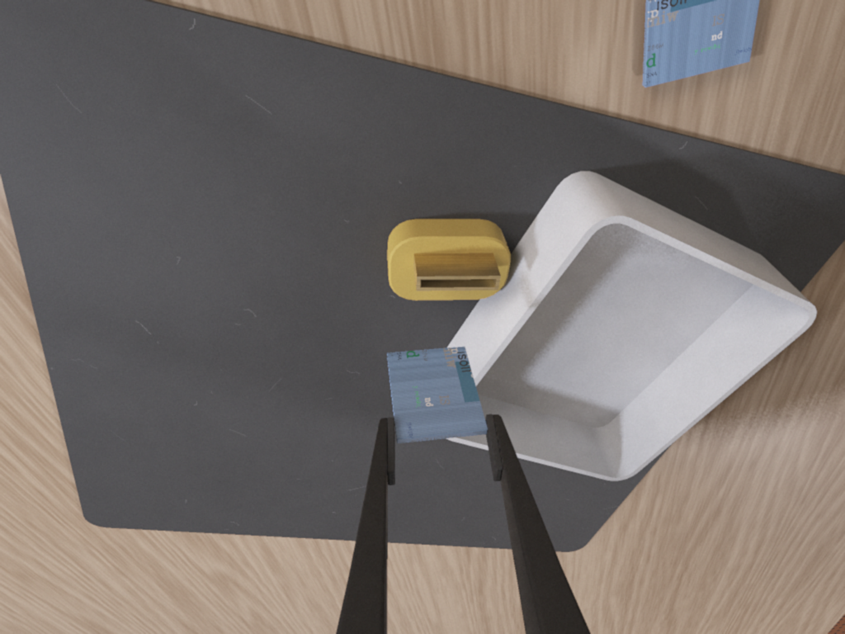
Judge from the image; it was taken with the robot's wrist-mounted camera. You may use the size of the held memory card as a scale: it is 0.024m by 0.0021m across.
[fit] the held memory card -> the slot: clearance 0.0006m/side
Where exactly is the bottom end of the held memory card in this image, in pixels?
x=426, y=351

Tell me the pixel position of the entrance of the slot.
x=458, y=283

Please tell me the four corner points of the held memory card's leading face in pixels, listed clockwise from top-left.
x=387, y=352, x=464, y=345, x=464, y=350, x=387, y=357

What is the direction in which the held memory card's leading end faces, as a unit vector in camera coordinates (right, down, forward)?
[-0.13, -0.65, 0.75]

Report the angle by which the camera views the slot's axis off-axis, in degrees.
37°

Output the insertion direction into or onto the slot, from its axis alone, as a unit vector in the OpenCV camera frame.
[-0.08, -0.63, 0.77]

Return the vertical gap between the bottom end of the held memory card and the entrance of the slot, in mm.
23 mm

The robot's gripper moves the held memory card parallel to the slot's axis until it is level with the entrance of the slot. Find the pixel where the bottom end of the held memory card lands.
x=420, y=305

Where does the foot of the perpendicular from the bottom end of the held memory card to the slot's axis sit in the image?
x=468, y=328

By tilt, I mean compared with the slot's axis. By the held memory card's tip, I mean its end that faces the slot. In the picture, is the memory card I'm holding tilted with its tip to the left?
Yes

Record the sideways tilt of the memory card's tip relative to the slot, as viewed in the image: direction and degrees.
Left, 3°

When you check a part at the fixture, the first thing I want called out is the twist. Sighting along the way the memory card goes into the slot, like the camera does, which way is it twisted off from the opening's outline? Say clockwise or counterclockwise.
counterclockwise

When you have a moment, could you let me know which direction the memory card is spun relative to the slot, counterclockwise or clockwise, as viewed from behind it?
Counterclockwise

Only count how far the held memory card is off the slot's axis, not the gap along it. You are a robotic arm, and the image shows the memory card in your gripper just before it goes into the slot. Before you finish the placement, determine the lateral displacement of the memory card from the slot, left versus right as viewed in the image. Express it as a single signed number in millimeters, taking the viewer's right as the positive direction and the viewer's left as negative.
-14 mm

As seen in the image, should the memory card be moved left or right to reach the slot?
Right

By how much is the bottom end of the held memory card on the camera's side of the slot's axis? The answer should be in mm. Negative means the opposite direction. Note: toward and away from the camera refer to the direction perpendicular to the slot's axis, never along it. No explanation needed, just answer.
-7

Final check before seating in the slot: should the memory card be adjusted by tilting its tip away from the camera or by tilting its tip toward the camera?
It should be adjusted by tilting its tip 2° away from the camera.

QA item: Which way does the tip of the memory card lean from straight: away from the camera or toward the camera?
The tip leans 2° toward the camera.
